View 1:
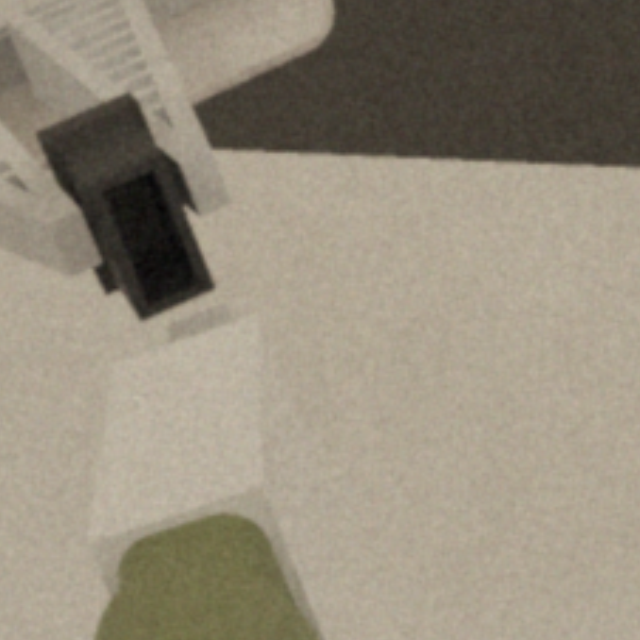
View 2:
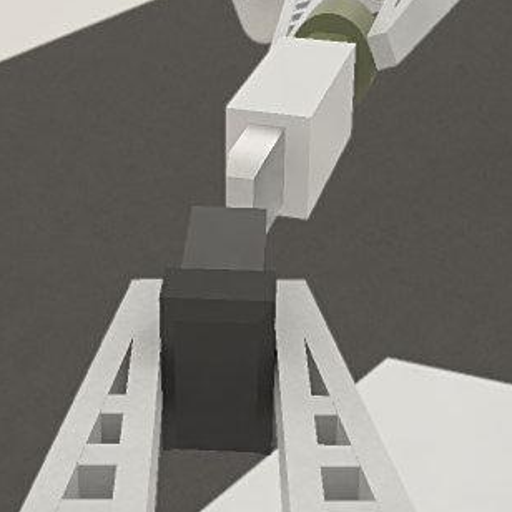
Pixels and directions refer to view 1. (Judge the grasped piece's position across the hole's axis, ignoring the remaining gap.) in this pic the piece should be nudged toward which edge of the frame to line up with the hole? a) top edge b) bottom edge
a

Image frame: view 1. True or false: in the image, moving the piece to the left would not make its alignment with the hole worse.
True

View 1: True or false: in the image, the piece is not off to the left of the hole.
True

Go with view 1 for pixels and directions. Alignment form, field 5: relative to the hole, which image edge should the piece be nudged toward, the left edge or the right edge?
Left edge

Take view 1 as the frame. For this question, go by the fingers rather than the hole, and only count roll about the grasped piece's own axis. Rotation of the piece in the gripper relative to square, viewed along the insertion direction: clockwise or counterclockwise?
Counterclockwise

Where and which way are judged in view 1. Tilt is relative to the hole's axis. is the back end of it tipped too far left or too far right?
left

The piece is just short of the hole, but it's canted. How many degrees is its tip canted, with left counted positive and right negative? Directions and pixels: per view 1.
-13.0°

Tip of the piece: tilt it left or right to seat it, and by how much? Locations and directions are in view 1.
Left by 13.0°

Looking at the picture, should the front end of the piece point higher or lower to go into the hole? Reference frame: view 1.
lower

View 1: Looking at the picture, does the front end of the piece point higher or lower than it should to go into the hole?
higher
